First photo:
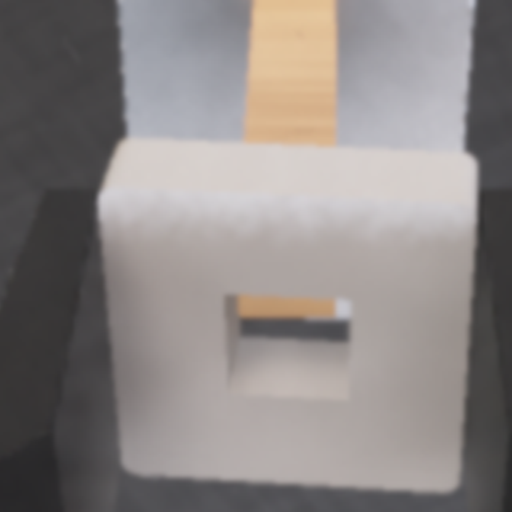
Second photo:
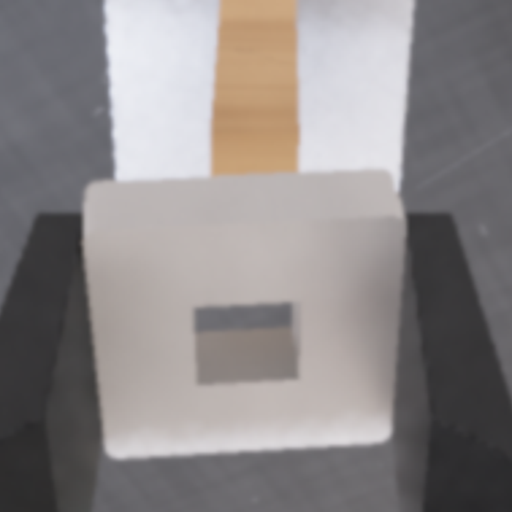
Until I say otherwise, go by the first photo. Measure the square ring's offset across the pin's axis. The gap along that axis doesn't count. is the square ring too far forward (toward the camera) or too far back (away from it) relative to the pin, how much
too far forward, 6 mm

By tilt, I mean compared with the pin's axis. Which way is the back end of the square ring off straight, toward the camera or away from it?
Toward the camera, by 2.3°.

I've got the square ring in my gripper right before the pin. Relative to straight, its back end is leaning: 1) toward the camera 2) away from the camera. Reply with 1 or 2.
1

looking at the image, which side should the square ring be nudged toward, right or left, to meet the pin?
left

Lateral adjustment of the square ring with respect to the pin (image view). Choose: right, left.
Left

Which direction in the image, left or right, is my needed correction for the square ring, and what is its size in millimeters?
Left, 1 mm

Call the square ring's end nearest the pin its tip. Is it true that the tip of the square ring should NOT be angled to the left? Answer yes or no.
no

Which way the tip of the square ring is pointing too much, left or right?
It points too much to the right.
